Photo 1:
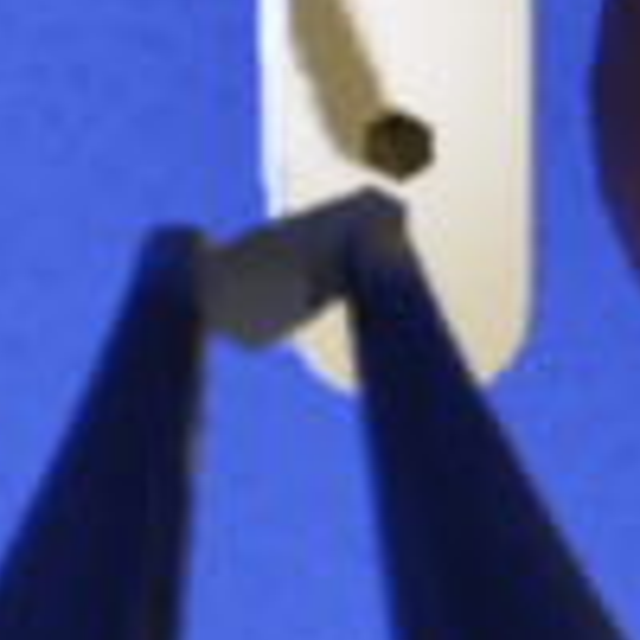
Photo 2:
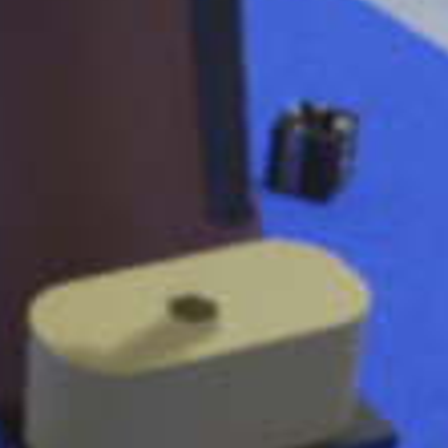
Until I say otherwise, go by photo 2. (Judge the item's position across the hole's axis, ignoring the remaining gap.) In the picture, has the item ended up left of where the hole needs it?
No
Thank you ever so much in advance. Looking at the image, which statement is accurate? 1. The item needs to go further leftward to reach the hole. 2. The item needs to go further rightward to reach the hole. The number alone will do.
1
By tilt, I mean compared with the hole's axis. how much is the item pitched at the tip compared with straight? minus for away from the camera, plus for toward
-15°
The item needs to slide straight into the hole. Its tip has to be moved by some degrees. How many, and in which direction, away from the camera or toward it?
15 degrees, toward the camera.
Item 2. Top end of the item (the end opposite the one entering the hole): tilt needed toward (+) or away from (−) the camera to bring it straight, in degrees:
-15°
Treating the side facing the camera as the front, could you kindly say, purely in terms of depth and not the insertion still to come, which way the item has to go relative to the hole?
Toward the back
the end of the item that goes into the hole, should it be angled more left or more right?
left
